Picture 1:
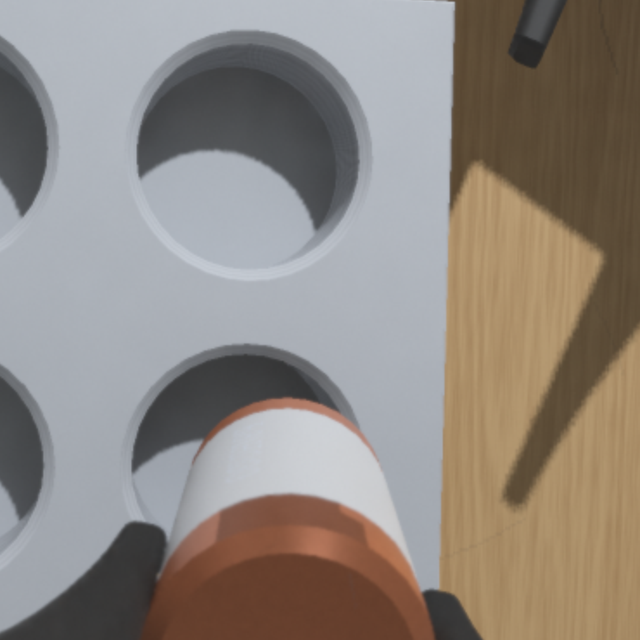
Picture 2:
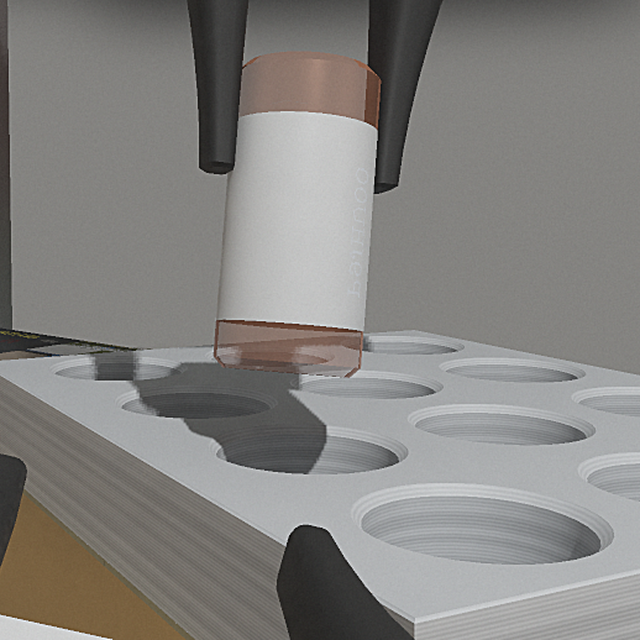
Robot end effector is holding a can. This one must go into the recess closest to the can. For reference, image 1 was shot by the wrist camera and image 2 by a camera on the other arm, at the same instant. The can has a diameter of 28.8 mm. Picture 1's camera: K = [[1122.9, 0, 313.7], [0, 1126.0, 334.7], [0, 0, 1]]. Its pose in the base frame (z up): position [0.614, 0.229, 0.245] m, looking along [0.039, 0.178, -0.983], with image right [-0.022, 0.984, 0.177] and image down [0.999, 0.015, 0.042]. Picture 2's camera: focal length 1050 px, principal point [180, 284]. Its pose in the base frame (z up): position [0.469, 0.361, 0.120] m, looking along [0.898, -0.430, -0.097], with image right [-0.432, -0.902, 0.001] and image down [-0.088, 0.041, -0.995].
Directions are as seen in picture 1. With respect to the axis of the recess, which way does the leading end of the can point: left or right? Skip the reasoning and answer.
Right

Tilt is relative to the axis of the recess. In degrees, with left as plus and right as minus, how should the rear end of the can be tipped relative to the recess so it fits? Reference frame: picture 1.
-8.5°

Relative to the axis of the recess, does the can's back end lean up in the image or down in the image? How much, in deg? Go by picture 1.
Down, 6.5°

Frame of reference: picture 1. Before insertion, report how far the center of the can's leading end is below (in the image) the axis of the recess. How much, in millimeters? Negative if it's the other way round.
1.3

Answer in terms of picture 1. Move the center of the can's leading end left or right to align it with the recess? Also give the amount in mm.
Left, 4.2 mm
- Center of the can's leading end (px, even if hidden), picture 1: [285, 491]
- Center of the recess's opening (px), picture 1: [244, 467]
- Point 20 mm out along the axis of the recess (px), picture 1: [261, 489]
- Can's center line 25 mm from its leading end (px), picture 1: [286, 550]
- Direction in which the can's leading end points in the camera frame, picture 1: [-0.03, -0.16, 0.99]
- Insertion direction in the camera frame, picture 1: [-0.18, -0.04, 0.98]
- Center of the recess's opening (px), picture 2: [306, 446]
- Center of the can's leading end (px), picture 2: [285, 372]
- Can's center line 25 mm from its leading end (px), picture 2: [295, 245]
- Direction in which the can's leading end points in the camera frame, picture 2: [-0.08, 0.99, -0.07]
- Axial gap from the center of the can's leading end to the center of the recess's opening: 15.0 mm
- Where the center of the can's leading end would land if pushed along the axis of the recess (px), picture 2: [284, 447]
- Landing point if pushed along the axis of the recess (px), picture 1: [271, 474]
